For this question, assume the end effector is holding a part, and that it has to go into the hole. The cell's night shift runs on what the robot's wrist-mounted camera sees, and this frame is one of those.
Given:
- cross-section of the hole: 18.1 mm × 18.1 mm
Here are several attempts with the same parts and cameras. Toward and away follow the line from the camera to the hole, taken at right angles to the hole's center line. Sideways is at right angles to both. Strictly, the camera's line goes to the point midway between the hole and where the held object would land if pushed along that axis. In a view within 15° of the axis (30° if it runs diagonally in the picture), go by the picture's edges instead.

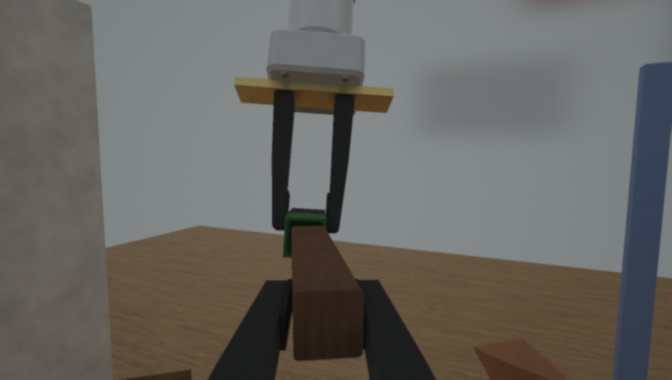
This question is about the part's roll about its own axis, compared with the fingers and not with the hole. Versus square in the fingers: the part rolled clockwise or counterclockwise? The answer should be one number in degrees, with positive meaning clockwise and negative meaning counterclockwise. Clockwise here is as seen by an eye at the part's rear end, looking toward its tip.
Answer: 0
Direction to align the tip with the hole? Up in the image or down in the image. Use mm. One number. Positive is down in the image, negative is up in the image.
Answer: -0.4
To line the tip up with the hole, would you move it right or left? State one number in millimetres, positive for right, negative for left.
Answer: -2.4
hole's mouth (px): [304, 238]
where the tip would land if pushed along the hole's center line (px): [309, 238]

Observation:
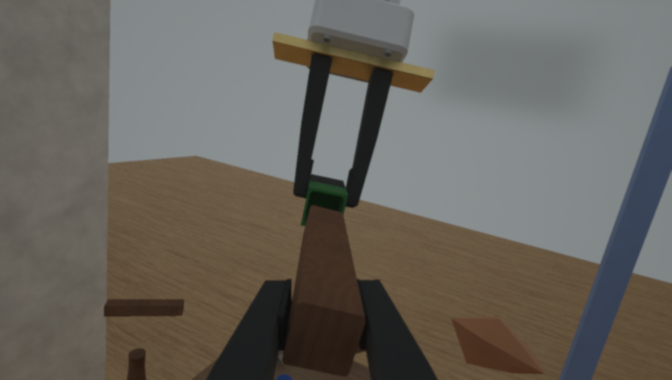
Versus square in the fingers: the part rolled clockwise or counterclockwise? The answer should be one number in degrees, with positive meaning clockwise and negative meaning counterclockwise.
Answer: 15
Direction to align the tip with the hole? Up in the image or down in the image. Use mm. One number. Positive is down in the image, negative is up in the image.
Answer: -3.0
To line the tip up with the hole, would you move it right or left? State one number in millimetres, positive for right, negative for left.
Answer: 0.5
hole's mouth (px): [324, 210]
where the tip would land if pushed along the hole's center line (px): [323, 216]

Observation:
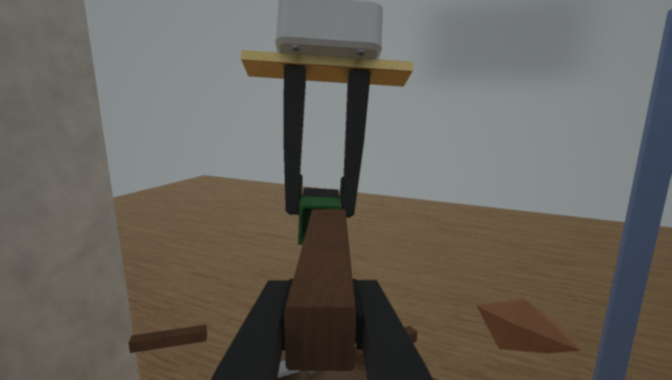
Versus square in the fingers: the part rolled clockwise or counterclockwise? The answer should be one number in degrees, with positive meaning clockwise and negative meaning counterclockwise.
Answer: 0
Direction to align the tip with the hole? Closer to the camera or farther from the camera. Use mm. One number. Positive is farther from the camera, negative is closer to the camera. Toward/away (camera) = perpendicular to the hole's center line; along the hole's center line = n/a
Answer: 2.1
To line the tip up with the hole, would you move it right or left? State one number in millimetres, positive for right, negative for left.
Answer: -4.5
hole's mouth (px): [319, 225]
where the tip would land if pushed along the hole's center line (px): [328, 221]

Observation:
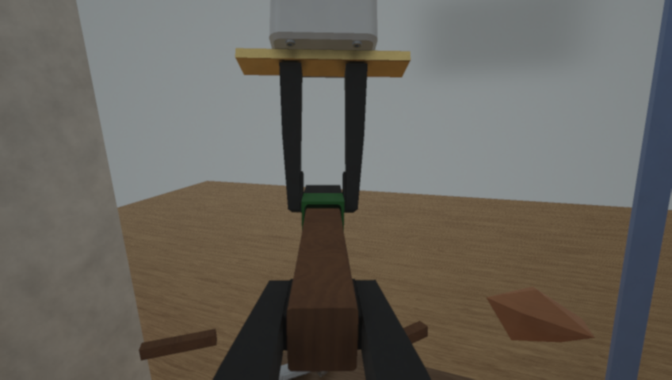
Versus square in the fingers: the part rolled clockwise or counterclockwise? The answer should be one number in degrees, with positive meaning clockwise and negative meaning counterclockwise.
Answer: 0
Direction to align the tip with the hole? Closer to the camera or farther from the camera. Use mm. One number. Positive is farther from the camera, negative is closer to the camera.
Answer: 0.0
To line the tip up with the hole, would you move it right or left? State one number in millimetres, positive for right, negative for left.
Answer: 0.0
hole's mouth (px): [322, 222]
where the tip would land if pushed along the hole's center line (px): [322, 222]

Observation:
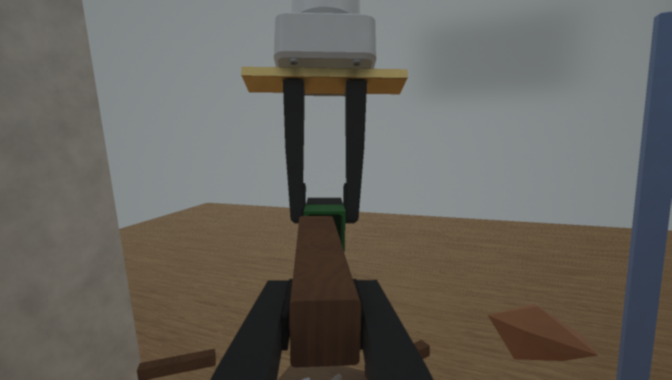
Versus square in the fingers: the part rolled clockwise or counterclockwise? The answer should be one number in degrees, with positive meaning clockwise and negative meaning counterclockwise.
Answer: 0
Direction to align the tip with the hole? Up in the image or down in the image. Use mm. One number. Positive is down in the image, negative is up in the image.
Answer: 1.7
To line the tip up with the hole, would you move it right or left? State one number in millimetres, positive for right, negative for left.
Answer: 4.1
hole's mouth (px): [324, 231]
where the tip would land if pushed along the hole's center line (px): [316, 228]

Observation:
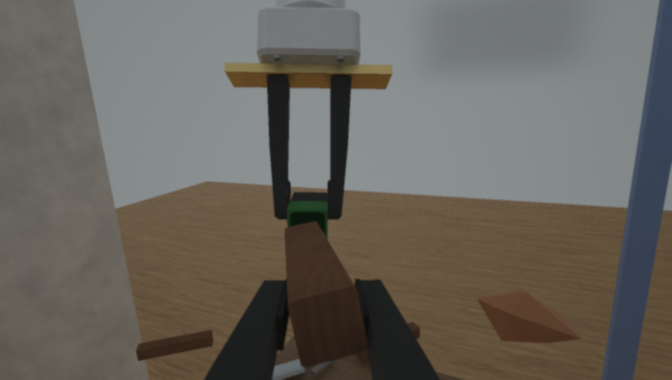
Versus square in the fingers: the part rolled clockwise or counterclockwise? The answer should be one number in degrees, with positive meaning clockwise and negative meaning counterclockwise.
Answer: -12
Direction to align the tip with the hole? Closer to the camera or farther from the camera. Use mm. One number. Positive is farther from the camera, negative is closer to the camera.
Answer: -1.7
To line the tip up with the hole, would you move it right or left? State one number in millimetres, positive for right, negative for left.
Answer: 0.9
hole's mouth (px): [307, 229]
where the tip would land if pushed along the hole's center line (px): [305, 232]

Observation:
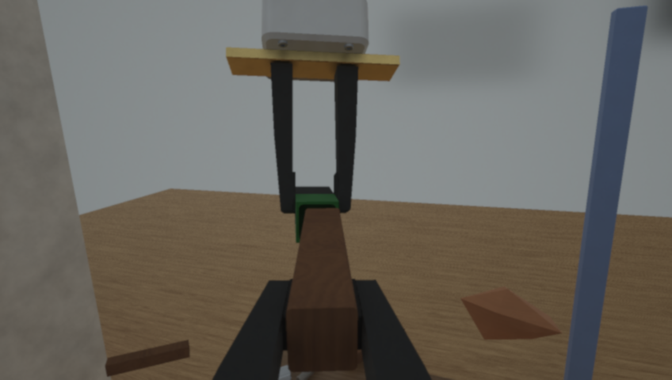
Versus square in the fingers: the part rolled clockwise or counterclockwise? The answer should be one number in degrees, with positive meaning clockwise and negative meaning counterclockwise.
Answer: -1
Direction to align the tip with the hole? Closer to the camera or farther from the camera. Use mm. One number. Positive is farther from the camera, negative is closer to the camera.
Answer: -0.7
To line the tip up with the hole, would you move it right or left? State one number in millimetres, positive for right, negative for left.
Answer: -2.3
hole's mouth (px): [317, 222]
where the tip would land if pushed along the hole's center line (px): [322, 222]

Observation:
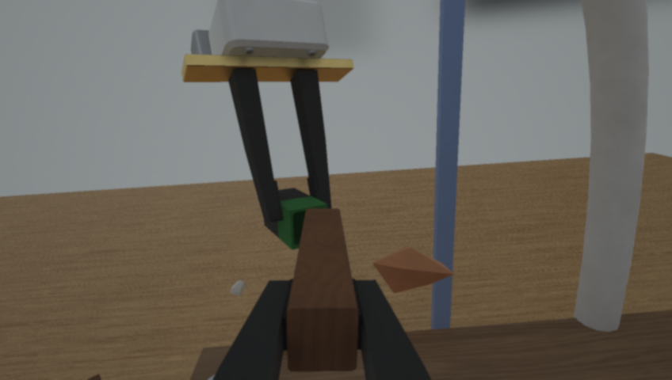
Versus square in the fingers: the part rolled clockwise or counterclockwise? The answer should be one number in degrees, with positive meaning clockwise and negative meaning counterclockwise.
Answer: 0
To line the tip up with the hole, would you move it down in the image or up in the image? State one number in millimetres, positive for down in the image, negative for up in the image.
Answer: 4.3
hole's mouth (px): [309, 226]
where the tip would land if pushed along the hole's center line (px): [310, 217]
